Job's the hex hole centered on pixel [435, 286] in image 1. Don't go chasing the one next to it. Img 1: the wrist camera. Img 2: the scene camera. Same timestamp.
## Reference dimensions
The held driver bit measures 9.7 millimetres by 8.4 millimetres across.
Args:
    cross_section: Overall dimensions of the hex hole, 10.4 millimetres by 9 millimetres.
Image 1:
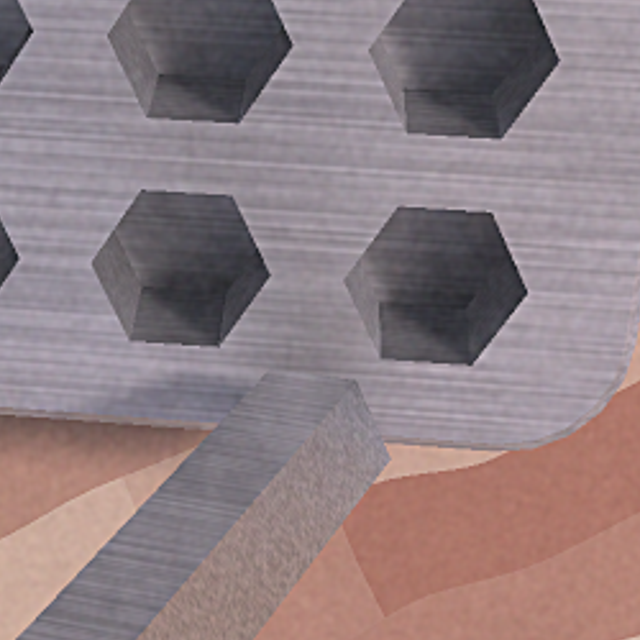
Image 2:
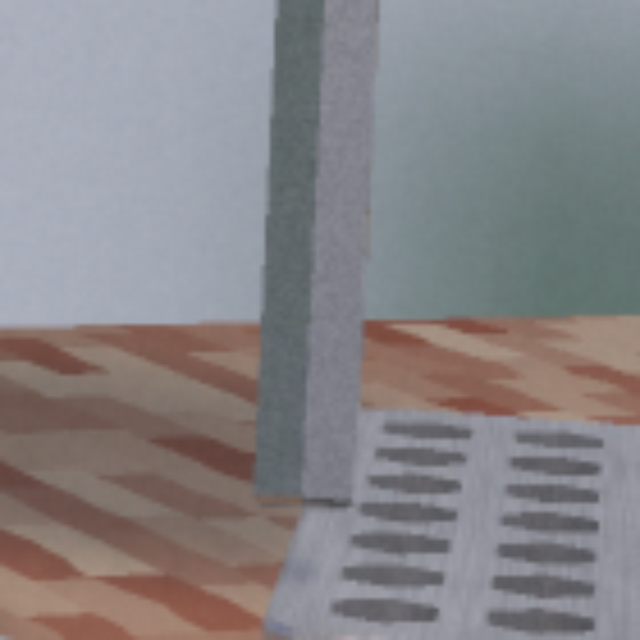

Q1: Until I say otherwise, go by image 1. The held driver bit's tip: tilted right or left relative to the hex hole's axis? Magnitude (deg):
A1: 14 degrees right
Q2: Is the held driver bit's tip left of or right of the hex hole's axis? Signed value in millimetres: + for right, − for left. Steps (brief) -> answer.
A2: Tip at (308, 442), hex hole at (435, 286)
Gap along the axis ≈ 7.1 mm
Pushed straight in, it lands at (310, 403)
Its miss has a component of 127.0 px left
Scale that way ≈ 17.66 px/mm
Offset = 127.0 / 17.66 = 7.2 mm
Final answer: -7.2
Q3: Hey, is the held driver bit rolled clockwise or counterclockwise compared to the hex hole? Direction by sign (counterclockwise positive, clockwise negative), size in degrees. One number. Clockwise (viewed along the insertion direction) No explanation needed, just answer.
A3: 0
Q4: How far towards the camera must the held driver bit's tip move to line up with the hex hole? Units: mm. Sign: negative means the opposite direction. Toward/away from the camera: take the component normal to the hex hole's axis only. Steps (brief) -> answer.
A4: Image 1: tip at (308, 442), hex hole at (435, 286)
Image 2: tip at (304, 507), hex hole at (384, 610)
Let g be the gap along the axis, d the offset away from image 1's camera, and s the offset to the right in image 1
s ≈ -7.2 mm
In image 1 it looks 7.8 mm out along the axis: 0.27 g + 0.96 d + 0.07 s = 7.8
In image 2 it looks 8.3 mm out along the axis: 0.98 g - 0.02 d - 0.21 s = 8.3
Solving: g = 7.1 mm, d = 6.7 mm
Final answer: 6.7
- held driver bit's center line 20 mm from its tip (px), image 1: (206, 563)
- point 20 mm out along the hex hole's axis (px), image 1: (444, 394)
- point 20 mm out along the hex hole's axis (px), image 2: (397, 374)
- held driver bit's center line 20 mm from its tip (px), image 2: (315, 270)
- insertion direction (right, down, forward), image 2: [-0.07, 0.96, 0.28]
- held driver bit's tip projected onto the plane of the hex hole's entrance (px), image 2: (300, 588)
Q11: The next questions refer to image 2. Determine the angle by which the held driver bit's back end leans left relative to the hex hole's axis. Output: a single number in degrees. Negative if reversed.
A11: 0
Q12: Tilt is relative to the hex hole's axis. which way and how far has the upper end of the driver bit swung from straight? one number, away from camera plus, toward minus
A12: +14°
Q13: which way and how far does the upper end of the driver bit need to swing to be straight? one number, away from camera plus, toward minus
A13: -14°
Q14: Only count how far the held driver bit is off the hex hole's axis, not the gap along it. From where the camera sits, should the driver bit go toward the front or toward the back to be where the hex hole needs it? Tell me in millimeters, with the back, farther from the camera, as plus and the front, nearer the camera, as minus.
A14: -6.7 mm
